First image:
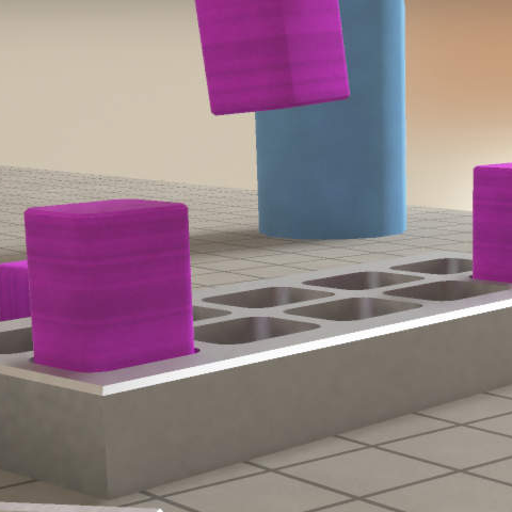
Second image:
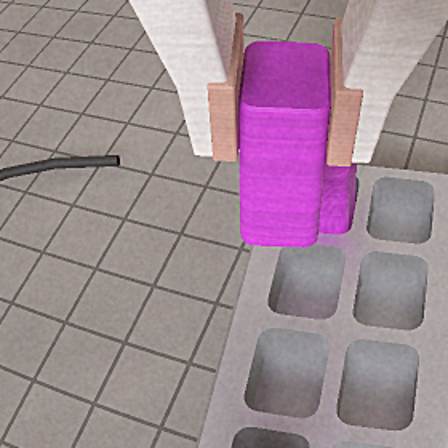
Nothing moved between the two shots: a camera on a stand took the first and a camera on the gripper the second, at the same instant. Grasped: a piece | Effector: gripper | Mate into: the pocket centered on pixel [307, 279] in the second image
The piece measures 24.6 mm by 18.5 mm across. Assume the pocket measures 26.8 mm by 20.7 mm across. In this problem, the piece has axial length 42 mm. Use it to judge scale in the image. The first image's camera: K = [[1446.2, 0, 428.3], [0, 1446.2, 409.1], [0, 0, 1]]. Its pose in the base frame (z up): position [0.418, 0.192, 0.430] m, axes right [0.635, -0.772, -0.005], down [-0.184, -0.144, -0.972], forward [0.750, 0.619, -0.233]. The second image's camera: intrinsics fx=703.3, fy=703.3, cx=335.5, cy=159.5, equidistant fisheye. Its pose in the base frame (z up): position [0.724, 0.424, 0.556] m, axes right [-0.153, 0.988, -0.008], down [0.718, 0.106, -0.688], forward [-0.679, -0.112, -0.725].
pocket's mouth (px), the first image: (244, 329)
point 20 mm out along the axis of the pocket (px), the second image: (304, 239)
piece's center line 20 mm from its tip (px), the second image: (282, 150)

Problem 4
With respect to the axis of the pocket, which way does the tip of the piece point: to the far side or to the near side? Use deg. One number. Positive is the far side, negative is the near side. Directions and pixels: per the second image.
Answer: -3

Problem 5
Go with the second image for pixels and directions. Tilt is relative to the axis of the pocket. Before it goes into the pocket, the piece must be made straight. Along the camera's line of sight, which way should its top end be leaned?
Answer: Toward the camera
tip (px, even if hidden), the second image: (280, 210)

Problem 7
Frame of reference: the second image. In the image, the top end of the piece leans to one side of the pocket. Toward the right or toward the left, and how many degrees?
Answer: Toward the right, 6°
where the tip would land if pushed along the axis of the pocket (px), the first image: (288, 325)
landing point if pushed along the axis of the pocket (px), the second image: (290, 300)
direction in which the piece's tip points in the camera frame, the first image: [0.11, 0.97, 0.23]
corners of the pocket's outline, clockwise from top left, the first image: (155, 333), (257, 315), (330, 325), (230, 346)

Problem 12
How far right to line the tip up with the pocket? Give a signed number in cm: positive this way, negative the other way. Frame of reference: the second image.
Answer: 0.6
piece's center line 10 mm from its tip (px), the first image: (274, 53)
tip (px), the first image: (282, 107)
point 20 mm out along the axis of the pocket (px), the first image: (240, 226)

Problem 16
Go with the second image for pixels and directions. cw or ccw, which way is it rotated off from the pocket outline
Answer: ccw

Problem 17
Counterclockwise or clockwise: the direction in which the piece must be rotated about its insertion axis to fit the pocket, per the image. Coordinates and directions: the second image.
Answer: clockwise

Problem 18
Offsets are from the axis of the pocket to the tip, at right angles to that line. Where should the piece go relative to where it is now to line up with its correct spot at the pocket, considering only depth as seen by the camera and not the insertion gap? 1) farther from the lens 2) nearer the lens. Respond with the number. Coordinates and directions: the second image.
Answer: 1
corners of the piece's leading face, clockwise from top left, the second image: (248, 175), (314, 178), (314, 247), (242, 244)
